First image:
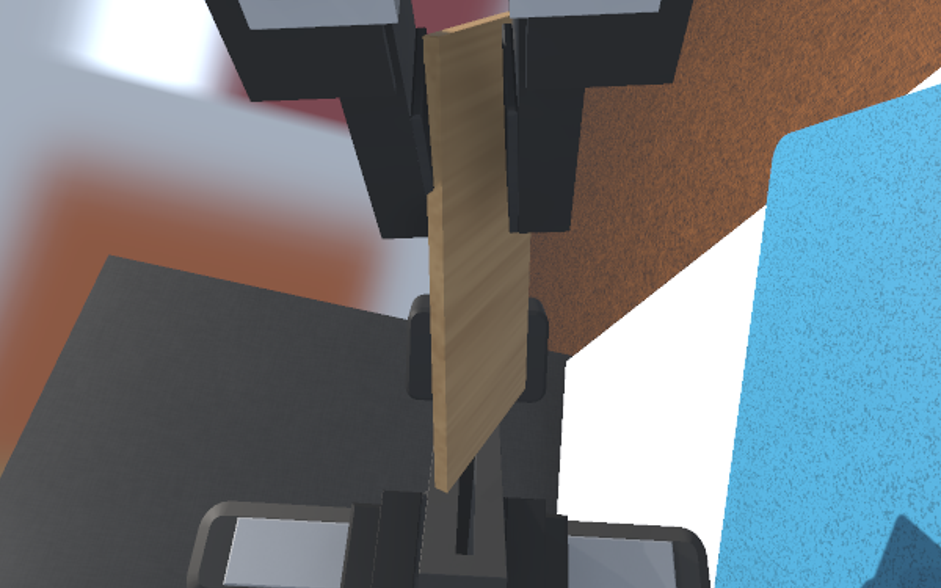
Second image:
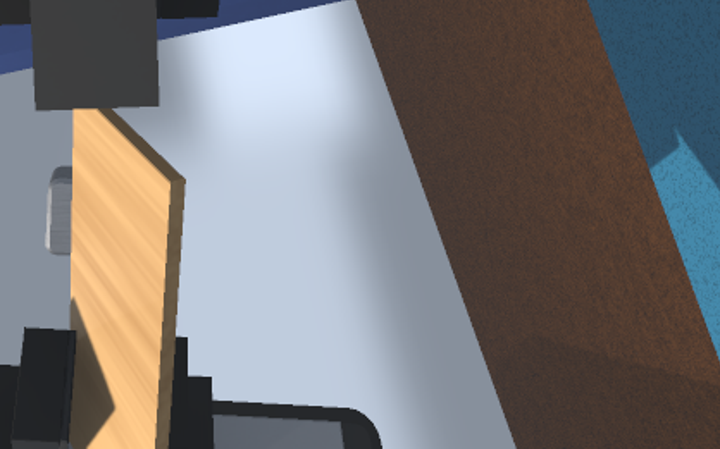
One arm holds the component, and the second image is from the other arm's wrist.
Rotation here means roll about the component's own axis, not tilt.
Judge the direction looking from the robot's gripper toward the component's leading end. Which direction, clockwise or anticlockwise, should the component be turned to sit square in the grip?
anticlockwise
